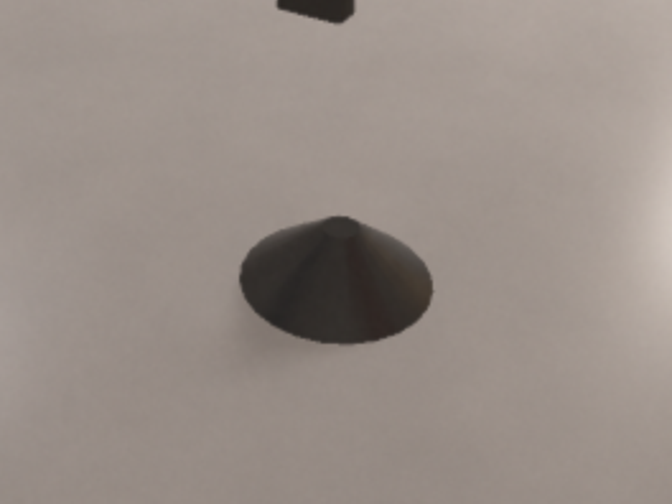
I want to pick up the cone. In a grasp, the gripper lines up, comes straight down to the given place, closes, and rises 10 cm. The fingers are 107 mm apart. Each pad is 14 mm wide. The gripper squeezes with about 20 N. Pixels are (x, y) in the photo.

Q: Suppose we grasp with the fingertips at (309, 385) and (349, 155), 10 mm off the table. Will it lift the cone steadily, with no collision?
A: No
